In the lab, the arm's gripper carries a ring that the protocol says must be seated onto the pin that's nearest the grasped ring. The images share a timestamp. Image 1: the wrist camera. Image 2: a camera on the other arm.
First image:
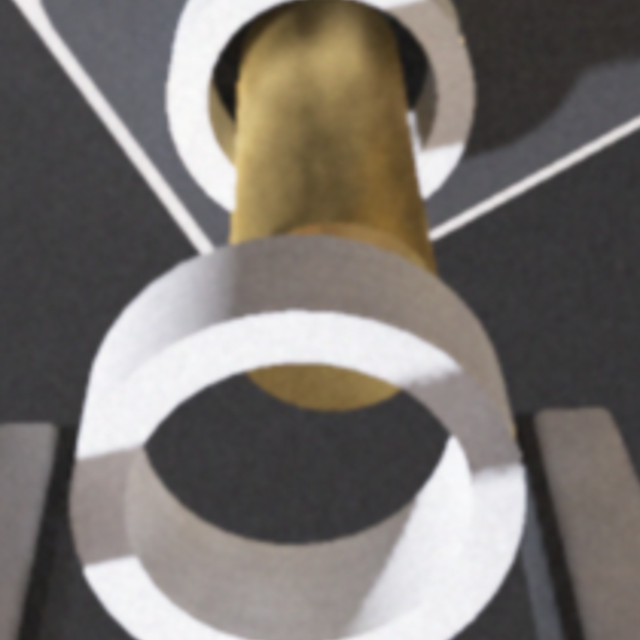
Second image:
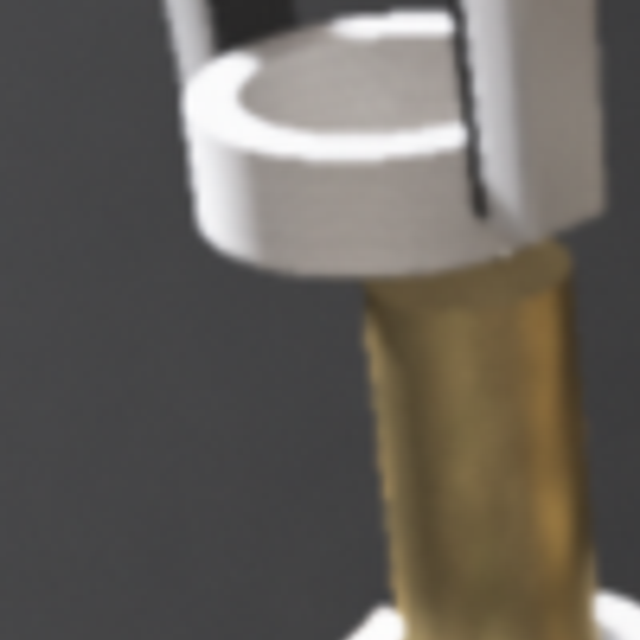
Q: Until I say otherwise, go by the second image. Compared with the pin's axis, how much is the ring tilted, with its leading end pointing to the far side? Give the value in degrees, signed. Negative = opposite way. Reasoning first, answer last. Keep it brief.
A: Leading end at (397, 200)
10 mm back along its center line: (387, 100)
If it were straight, that would be at (387, 100)
The difference has a component of 0.0 px to the near side
At about 3.75 px/mm, that's 0.0 / 3.75 = 0.0 mm
Its rear end leans asin(0.0 / 10) = 0° that way
Final answer: 0
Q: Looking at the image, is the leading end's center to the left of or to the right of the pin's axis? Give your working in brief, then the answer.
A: Leading end at (397, 200), pin at (467, 268)
Gap along the axis ≈ 7.6 mm
Pushed straight on, it lands at (404, 273)
Its miss has a component of 62.5 px left
Scale that way ≈ 10.55 px/mm
Offset = 62.5 / 10.55 = 5.9 mm
Final answer: Left
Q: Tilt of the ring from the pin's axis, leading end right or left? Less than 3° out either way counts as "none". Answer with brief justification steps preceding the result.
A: Leading end at (397, 200)
10 mm back along its center line: (387, 100)
If it were straight, that would be at (387, 100)
The difference has a component of 0.0 px left
At about 10.83 px/mm, that's 0.0 / 10.83 = 0.0 mm
Its rear end leans asin(0.0 / 10) = 0° that way
Final answer: none
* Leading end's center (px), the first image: (297, 415)
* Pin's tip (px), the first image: (334, 318)
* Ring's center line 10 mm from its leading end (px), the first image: (298, 493)
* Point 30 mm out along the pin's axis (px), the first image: (348, 556)
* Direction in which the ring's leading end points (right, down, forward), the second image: [0.04, 0.90, 0.44]
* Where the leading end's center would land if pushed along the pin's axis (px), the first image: (296, 363)
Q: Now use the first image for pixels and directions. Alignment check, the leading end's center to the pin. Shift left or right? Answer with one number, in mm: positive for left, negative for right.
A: -3.7
